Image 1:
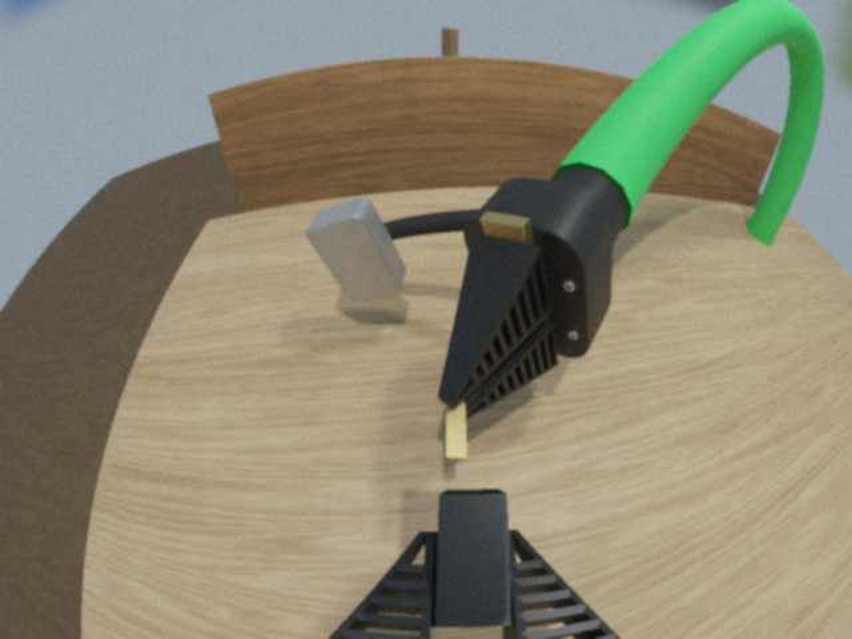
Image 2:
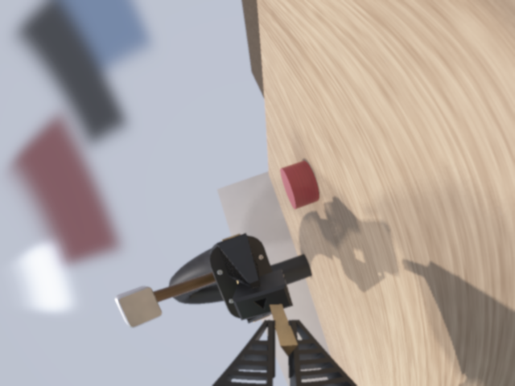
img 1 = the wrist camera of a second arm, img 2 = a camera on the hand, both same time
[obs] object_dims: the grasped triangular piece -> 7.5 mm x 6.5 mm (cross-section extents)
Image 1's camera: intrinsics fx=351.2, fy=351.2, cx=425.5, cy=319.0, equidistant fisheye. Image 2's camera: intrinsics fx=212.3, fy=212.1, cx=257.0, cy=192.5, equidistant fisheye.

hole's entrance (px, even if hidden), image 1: [462, 500]
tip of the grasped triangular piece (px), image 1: [455, 459]
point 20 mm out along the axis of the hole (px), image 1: [462, 444]
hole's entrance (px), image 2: [261, 303]
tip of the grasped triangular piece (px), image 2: [275, 307]
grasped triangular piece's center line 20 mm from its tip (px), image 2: [280, 322]
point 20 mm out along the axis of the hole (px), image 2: [260, 316]
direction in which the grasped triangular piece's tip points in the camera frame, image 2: [-0.04, 0.10, 0.99]
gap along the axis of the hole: 18 mm
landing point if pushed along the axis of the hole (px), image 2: [274, 296]
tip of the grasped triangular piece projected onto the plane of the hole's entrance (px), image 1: [455, 505]

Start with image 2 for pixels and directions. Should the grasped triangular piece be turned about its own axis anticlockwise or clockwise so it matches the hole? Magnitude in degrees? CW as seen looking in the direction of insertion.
19.9° anticlockwise

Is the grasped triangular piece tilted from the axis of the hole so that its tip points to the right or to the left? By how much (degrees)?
4.5° left

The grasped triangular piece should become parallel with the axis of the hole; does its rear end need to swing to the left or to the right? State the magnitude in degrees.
4.5° left

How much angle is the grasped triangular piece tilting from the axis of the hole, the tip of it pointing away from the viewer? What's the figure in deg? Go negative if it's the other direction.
1.6

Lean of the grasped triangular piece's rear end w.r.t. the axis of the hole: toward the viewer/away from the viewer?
toward

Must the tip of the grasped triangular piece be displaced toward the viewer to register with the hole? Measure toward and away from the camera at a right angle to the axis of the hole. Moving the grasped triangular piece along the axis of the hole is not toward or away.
no

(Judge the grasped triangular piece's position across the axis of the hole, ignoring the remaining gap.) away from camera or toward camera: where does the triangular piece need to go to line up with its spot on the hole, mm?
away from camera, 5 mm

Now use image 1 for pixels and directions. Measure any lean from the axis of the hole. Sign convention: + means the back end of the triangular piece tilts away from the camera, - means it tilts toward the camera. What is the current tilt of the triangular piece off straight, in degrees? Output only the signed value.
+4.8
